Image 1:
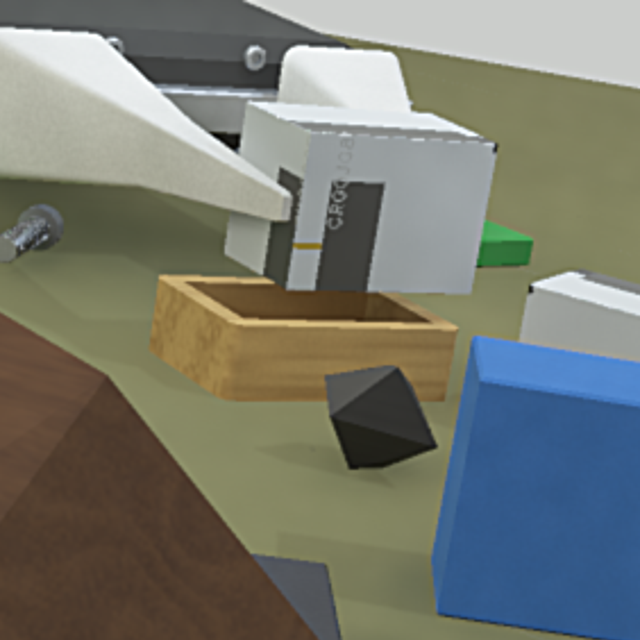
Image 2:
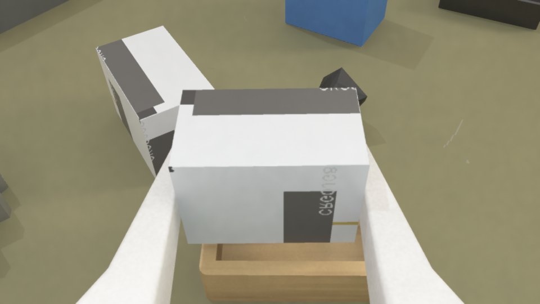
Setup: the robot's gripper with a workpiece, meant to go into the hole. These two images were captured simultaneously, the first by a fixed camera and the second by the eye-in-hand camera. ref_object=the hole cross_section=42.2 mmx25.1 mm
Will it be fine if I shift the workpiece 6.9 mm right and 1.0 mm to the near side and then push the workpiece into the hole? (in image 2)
Yes. It's already straight, so go ahead.
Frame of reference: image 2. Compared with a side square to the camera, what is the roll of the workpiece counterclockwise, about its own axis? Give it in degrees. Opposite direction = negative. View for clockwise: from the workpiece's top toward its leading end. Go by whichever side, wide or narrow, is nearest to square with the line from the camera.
-1.2
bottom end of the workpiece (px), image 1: [347, 274]
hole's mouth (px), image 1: [309, 302]
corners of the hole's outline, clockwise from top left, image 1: [182, 281], [369, 287], [434, 323], [243, 319]
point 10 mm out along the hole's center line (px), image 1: [317, 251]
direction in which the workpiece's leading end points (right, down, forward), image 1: [-0.17, 0.92, 0.35]
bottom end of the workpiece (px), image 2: [270, 203]
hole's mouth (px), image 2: [296, 220]
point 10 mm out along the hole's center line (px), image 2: [297, 198]
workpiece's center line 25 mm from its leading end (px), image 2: [269, 138]
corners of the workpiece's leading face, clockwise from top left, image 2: [197, 169], [344, 168], [354, 242], [188, 244]
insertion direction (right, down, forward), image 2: [0.02, 0.68, 0.74]
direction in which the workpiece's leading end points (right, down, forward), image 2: [0.02, 0.68, 0.74]
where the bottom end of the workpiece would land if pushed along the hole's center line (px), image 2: [271, 217]
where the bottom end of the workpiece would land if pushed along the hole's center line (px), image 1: [342, 304]
